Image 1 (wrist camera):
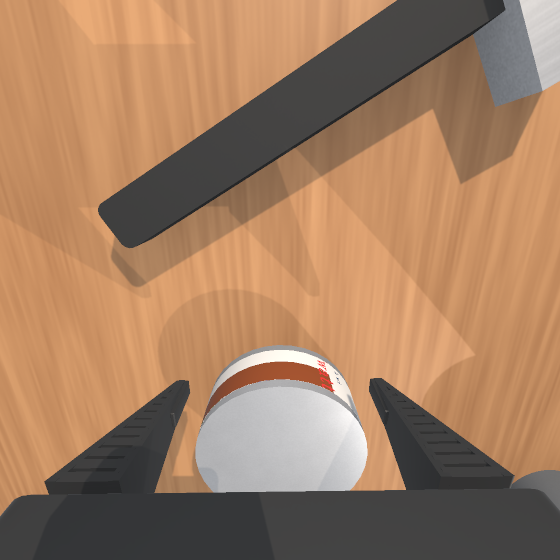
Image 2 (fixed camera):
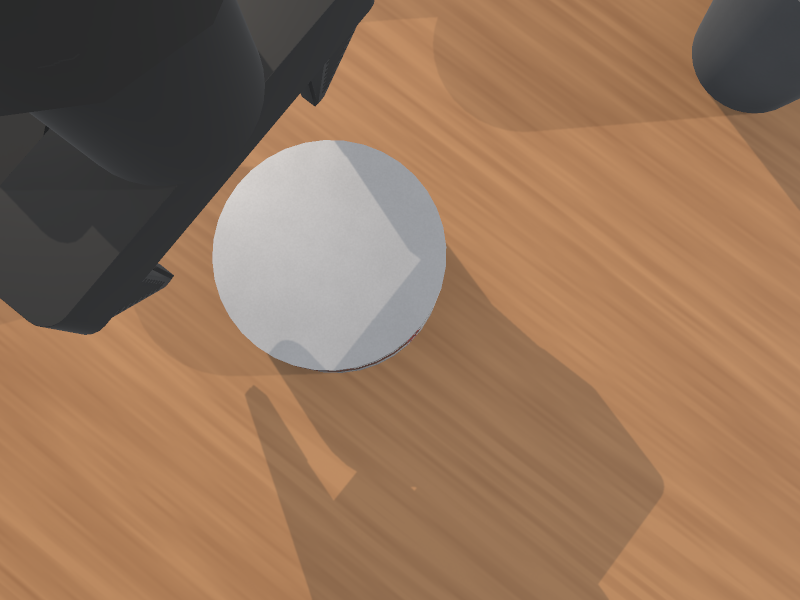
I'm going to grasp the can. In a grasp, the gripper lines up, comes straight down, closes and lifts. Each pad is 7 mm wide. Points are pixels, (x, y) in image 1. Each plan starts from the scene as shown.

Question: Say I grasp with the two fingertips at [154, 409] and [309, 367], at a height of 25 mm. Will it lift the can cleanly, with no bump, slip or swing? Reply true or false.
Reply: false

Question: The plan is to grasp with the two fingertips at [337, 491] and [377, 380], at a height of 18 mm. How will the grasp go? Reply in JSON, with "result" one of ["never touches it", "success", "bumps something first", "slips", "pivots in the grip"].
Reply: {"result": "slips"}
